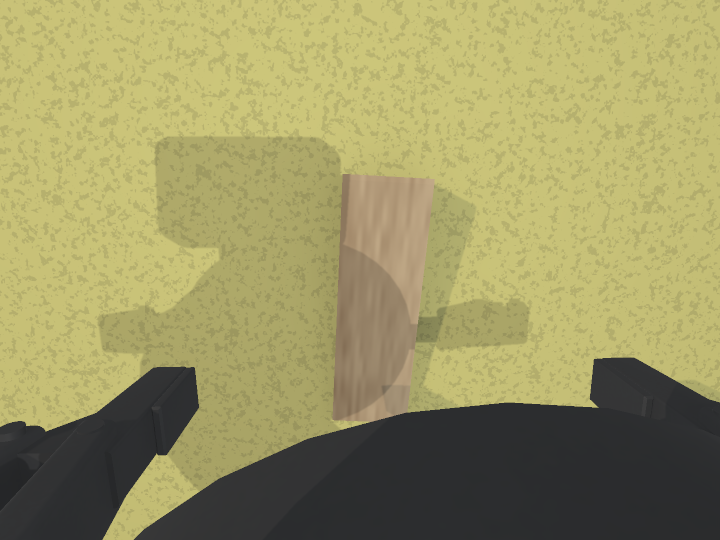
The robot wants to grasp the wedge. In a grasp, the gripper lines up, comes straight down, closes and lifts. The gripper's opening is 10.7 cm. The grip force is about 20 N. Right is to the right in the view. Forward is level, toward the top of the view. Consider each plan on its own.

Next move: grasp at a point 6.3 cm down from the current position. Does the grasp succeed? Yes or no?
Yes

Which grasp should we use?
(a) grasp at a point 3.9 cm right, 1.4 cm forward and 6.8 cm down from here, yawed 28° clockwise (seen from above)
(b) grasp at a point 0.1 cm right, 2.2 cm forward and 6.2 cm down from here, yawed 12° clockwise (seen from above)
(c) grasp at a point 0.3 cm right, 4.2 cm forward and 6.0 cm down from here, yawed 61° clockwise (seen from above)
(b)

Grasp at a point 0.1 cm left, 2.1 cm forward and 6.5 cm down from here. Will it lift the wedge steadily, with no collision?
Yes

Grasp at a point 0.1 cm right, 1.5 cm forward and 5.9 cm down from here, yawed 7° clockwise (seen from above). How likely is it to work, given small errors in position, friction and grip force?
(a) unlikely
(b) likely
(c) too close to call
b

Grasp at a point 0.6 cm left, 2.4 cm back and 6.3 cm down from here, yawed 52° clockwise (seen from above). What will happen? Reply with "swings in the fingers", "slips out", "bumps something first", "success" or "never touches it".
slips out

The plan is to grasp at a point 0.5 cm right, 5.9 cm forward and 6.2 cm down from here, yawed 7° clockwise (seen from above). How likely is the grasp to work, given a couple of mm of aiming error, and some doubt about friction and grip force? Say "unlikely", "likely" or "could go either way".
could go either way

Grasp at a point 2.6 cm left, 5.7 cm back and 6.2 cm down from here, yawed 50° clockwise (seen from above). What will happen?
The fingers miss it, and close on air.

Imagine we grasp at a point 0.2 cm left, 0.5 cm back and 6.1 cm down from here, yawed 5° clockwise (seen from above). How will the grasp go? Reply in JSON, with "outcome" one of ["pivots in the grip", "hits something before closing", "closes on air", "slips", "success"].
{"outcome": "success"}

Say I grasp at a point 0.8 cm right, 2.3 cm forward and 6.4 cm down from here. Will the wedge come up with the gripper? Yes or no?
Yes
